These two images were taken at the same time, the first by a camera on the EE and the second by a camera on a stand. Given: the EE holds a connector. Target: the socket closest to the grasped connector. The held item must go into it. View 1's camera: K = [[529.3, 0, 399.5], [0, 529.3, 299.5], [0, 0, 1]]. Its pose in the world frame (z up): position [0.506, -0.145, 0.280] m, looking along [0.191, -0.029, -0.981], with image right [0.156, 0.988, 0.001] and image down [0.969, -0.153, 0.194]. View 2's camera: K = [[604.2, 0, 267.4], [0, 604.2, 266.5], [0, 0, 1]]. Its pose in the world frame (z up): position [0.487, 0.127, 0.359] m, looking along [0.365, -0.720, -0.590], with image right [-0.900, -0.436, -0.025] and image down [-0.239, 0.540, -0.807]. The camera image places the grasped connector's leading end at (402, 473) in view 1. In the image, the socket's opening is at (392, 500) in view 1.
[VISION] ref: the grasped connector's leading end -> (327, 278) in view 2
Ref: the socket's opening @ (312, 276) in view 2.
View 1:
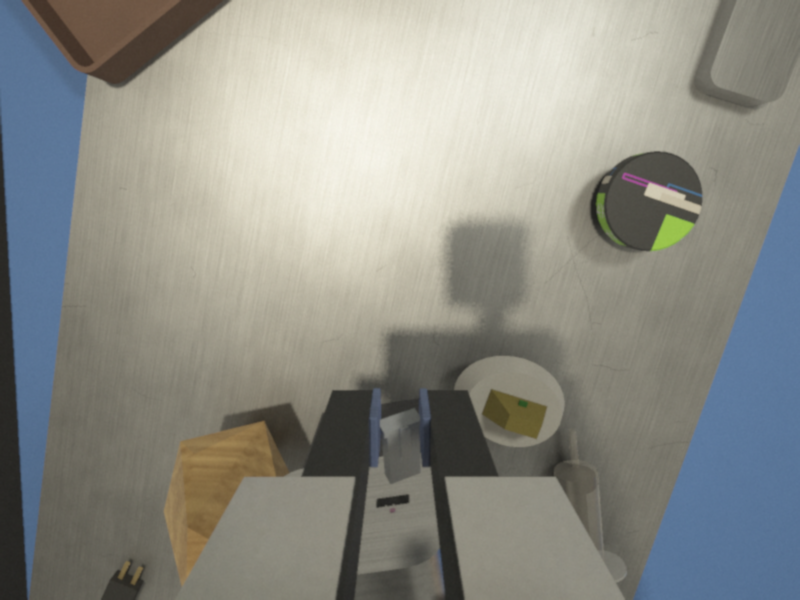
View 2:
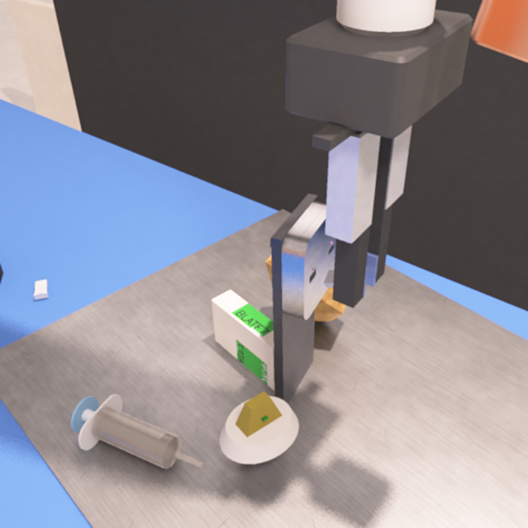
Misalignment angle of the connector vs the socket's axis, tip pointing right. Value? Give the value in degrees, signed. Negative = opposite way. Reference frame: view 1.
-4

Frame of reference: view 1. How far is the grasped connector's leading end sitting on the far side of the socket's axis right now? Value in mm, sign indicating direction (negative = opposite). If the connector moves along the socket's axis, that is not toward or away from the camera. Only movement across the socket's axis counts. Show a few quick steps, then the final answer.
View 1: tip at (402, 473), socket at (392, 500)
View 2: tip at (327, 278), socket at (312, 276)
Let g be the gap along the axis, d the offset away from view 1's camera, and s the offset to the right in view 1
s ≈ 4.6 mm
In view 1 it looks 7.3 mm out along the axis: 0.85 g + 0.52 d - 0.01 s = 7.3
In view 2 it looks -0.7 mm across the axis (down is positive): 0.71 d + 0.7 s = -0.7
Solving: g = 12.0 mm, d = -5.5 mm
=> -5.5

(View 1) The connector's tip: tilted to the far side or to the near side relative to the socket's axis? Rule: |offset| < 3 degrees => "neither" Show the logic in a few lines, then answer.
If it were straight, the connector would be seen about 61° from end-on
It's seen about 41° from end-on
Its back end leans 61 - 41 = 20° to the near side, so its tip points to the far side
=> far side

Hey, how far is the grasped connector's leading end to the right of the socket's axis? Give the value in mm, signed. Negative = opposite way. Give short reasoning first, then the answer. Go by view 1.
Tip at (402, 473), socket at (392, 500)
Gap along the axis ≈ 12.0 mm
Pushed straight in, it lands at (408, 507)
Its miss has a component of 14.4 px right
Scale that way ≈ 3.12 px/mm
Offset = 14.4 / 3.12 = 4.6 mm
=> 4.6

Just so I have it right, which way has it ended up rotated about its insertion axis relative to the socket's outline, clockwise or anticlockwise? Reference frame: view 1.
Anticlockwise

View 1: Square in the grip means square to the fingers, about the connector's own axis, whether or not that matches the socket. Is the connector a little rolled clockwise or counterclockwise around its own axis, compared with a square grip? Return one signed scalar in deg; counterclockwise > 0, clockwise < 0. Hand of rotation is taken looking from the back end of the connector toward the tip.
24
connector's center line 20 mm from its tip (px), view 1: (400, 426)
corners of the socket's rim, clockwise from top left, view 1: (376, 498), (409, 493), (409, 503), (375, 508)
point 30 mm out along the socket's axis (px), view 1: (377, 415)
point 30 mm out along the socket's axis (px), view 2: (357, 287)
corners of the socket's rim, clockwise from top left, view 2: (316, 267), (316, 274), (309, 284), (309, 277)
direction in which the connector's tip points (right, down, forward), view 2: [-0.79, 0.00, 0.62]
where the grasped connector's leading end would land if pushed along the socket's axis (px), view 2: (309, 274)
